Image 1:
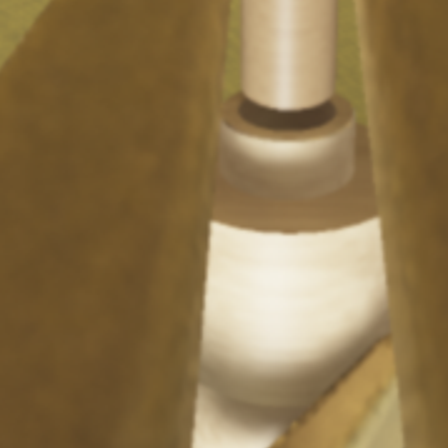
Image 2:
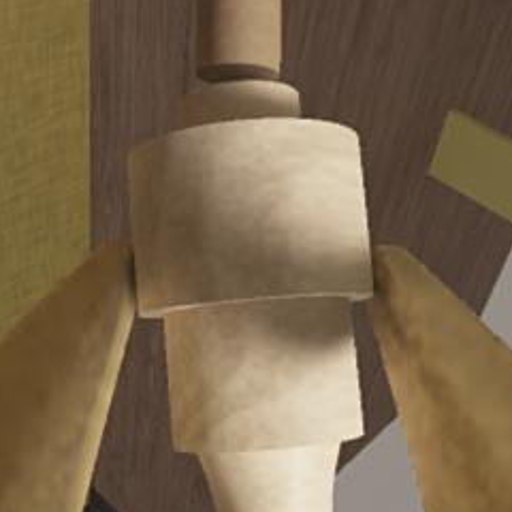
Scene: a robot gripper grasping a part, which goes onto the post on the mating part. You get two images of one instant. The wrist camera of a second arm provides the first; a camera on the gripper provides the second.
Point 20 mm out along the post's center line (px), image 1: x=286, y=208

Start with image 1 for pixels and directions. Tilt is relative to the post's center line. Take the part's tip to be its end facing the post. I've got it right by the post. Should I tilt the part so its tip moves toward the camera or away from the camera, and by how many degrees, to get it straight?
Tip toward the camera, 7°

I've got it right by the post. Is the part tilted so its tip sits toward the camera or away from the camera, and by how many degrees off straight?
Tip away from the camera, 7°
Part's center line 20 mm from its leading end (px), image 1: x=286, y=243
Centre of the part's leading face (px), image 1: x=287, y=109
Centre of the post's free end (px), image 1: x=288, y=83
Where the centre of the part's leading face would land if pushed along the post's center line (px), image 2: x=238, y=74
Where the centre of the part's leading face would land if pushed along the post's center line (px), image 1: x=287, y=84
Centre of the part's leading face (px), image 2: x=237, y=100

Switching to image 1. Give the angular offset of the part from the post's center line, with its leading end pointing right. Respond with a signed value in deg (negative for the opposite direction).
0
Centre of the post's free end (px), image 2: x=237, y=75
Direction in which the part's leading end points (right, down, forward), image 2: [-0.08, -0.99, 0.12]
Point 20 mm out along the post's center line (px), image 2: x=235, y=204
